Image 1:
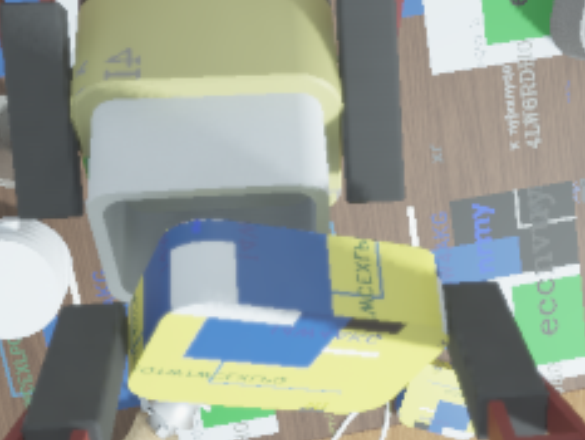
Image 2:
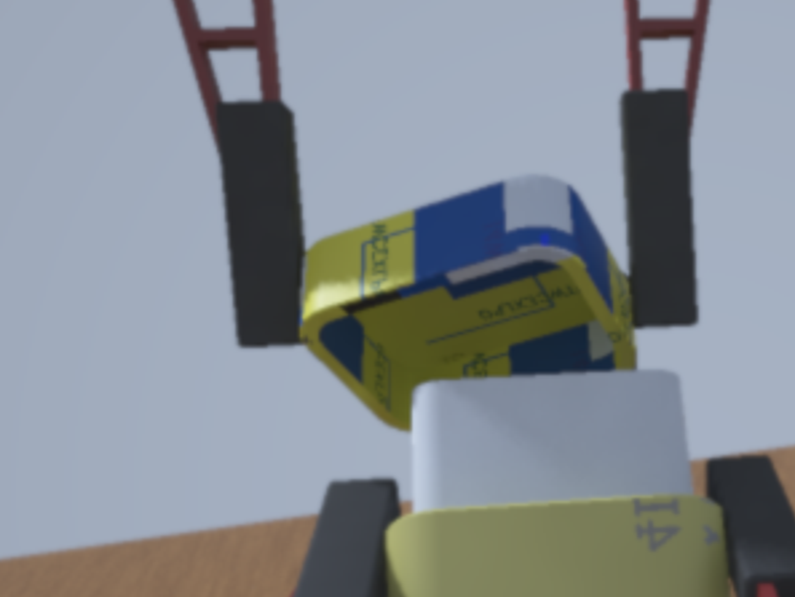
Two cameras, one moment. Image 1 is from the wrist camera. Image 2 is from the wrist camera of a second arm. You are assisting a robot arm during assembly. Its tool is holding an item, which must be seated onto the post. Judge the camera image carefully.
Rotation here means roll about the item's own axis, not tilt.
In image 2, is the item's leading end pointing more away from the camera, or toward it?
toward

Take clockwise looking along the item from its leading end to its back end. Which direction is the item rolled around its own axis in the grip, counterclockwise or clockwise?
counterclockwise

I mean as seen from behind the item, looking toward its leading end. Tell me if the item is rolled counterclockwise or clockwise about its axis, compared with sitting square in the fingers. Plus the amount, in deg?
21 degrees clockwise

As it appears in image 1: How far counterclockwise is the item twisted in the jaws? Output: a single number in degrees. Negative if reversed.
-21
